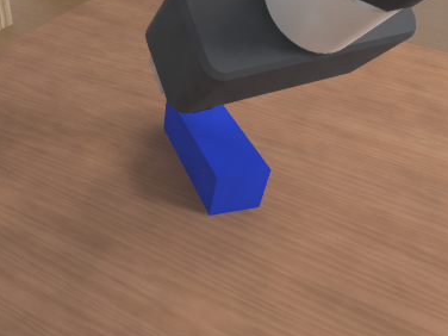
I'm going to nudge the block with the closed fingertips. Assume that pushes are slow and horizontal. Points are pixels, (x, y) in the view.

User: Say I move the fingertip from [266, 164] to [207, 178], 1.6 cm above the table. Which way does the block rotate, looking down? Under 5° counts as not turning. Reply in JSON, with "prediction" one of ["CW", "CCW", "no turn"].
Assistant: {"prediction": "CW"}
